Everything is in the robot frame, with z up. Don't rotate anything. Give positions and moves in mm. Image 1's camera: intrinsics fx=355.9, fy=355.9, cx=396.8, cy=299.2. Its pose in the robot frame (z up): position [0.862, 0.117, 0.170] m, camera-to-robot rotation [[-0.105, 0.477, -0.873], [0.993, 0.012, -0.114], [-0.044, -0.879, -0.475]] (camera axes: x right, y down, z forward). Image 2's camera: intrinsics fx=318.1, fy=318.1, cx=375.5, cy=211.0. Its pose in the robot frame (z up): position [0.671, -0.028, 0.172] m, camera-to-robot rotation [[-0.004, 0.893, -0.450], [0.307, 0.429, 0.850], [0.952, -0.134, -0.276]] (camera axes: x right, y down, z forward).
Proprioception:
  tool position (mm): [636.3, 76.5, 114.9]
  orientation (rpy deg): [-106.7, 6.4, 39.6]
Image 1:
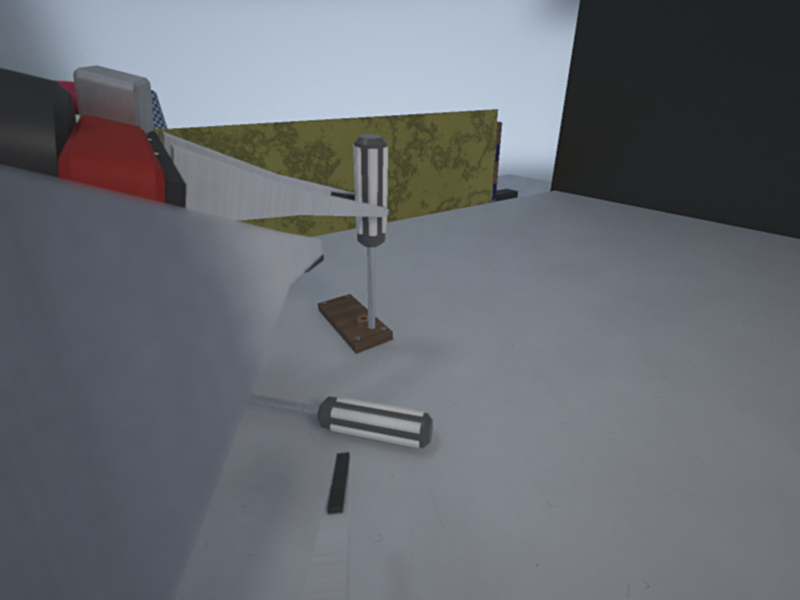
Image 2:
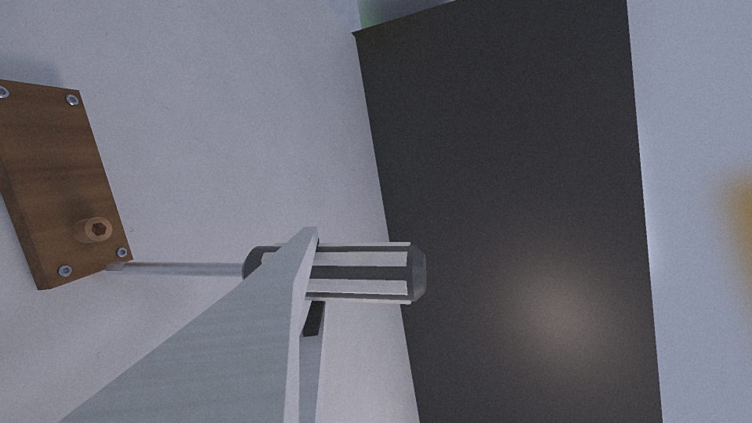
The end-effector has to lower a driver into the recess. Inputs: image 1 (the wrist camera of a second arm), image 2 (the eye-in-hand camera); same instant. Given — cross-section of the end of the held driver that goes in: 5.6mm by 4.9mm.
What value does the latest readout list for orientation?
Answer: [-106.7, 6.4, 39.6]

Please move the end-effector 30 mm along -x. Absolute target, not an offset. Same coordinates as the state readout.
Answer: [606.3, 76.5, 114.9]
